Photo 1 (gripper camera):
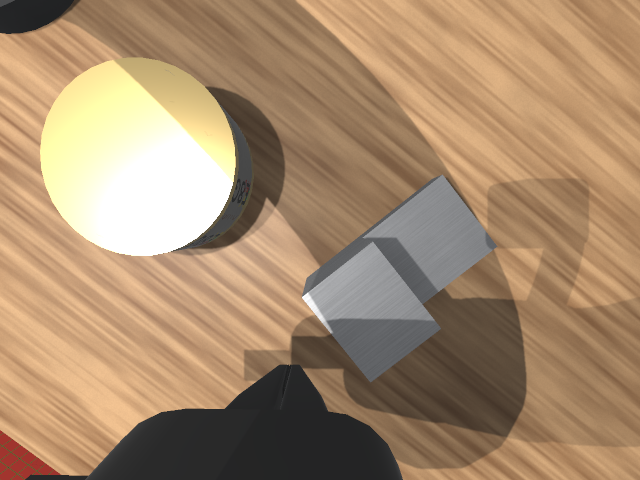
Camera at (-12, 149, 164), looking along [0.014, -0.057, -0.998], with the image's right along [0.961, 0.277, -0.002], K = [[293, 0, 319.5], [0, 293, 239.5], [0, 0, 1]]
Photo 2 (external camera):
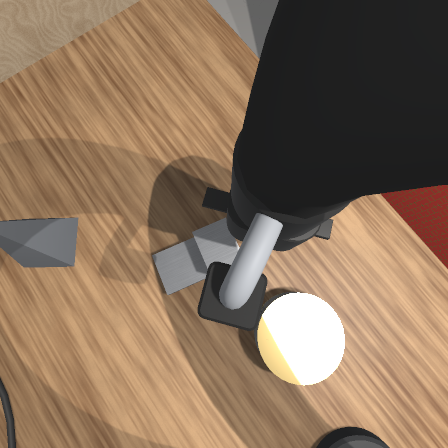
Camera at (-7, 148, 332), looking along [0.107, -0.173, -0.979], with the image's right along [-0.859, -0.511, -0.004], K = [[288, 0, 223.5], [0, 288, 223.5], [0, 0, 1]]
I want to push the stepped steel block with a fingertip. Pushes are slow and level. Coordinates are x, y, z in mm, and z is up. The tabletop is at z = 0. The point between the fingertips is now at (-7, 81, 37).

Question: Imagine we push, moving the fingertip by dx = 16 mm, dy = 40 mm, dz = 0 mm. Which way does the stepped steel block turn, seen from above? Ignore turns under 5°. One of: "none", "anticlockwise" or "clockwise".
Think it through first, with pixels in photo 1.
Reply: The push goes from (289, 371) to (350, 297).
In photo 1, it goes mostly up.
The center of mass is at (383, 281). Projected to the push's height, it's at (393, 290).
The push's line passes left of the center of mass.
Pushing up, left of the center of mass, turns it clockwise.
Answer: clockwise
